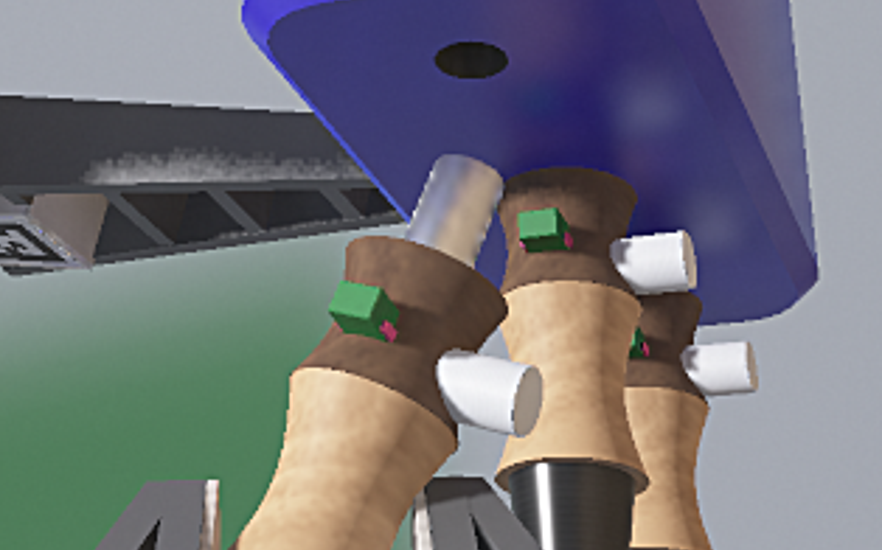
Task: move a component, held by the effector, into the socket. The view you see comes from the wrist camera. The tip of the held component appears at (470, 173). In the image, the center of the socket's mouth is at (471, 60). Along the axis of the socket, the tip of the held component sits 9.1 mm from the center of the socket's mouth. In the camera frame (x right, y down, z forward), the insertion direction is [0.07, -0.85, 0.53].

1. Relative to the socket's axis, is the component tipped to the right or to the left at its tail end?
left
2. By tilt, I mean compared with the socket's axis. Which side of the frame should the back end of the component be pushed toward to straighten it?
Right
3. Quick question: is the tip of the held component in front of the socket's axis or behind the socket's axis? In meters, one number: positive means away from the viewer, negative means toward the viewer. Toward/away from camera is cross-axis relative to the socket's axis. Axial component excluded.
-0.0001
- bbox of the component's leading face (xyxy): [436, 152, 505, 193]
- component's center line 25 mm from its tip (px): (334, 506)
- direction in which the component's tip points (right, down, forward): [0.40, -0.79, 0.47]
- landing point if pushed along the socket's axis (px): (471, 59)
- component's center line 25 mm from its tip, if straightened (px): (467, 535)
